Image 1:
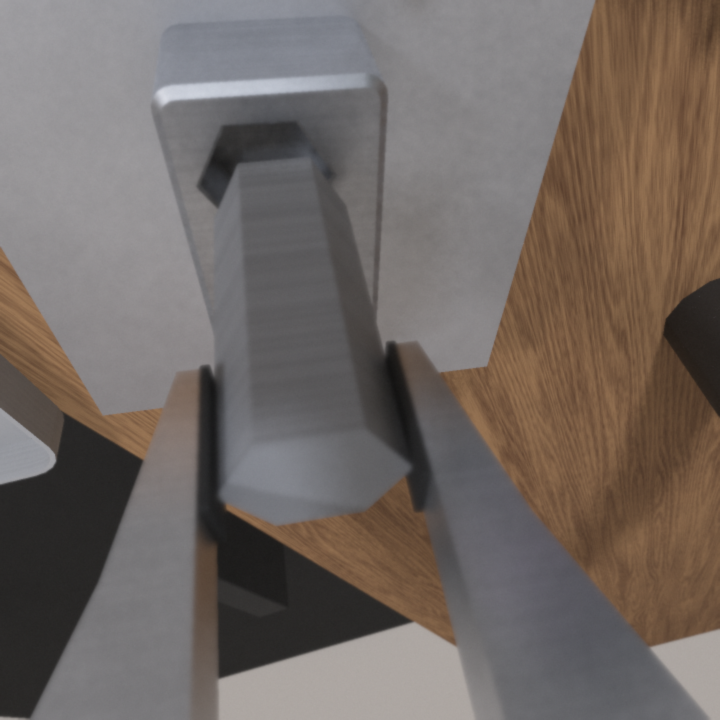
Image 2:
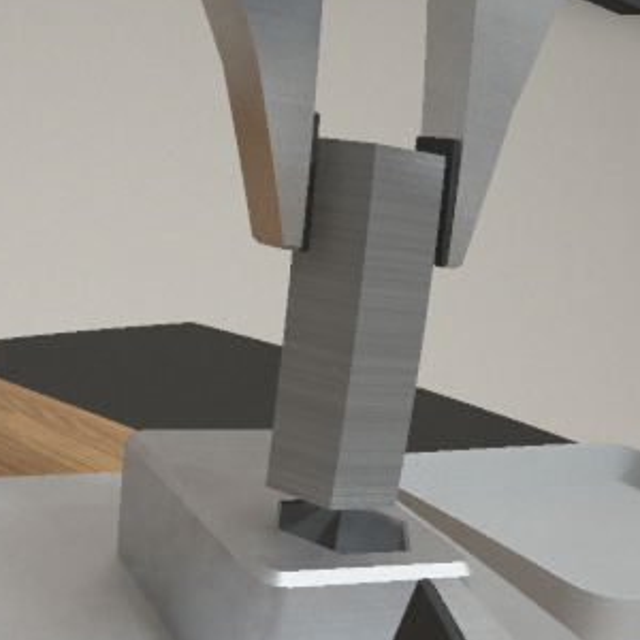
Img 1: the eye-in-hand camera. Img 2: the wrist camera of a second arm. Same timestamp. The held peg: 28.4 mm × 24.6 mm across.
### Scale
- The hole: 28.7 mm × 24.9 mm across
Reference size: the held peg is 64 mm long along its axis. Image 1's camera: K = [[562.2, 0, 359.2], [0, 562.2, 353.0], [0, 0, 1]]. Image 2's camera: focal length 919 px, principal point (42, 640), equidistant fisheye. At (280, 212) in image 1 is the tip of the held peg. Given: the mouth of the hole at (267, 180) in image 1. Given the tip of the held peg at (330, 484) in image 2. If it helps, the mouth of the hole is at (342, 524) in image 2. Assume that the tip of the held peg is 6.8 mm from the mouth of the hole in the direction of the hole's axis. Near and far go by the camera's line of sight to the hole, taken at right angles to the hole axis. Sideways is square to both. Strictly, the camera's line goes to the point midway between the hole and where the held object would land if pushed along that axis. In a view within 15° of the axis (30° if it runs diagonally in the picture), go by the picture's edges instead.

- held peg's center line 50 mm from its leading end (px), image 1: (305, 400)
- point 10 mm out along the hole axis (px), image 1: (270, 208)
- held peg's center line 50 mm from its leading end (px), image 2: (364, 224)
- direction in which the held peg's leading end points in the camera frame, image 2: [-0.03, 0.87, 0.50]
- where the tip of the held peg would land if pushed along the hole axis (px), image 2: (325, 517)
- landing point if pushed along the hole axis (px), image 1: (278, 193)
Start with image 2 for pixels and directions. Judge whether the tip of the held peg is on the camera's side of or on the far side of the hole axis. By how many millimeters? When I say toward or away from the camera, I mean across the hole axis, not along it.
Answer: far side, 1.9 mm
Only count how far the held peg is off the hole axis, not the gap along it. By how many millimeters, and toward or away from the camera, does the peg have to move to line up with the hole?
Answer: 1.9 mm toward the camera.
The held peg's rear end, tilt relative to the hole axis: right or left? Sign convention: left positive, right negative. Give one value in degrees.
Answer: 0
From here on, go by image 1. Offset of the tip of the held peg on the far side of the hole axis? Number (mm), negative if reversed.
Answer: 3.5
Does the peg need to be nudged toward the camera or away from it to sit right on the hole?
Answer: Toward it
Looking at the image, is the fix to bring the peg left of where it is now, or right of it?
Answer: The fix is to bring it left.
